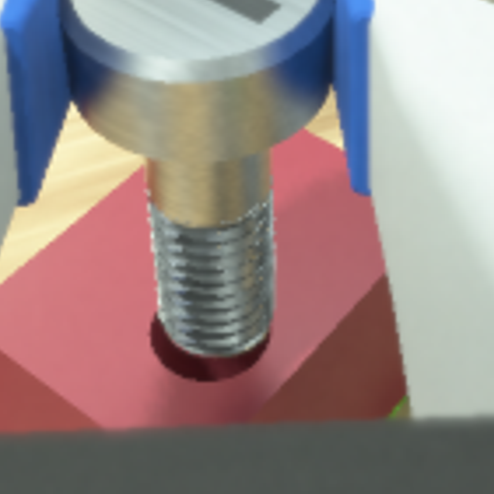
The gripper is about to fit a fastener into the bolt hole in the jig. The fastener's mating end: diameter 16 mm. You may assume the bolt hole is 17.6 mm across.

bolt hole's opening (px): (210, 330)
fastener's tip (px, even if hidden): (218, 313)
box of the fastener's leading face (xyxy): [165, 271, 270, 357]
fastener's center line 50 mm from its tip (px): (199, 30)
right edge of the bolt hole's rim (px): (271, 324)
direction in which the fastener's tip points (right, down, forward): [0.01, 0.79, 0.62]
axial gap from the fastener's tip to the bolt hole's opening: 9.6 mm
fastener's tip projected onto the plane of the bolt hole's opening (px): (220, 356)
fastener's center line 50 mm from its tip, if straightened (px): (199, 30)

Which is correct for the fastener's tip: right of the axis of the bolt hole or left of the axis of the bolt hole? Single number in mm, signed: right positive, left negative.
1.2

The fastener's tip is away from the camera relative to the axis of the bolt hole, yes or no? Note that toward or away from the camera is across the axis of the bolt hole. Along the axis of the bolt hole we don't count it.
no

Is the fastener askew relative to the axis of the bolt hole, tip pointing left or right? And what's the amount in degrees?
0.0°

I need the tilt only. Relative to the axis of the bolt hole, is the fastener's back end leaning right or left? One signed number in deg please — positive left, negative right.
0.0
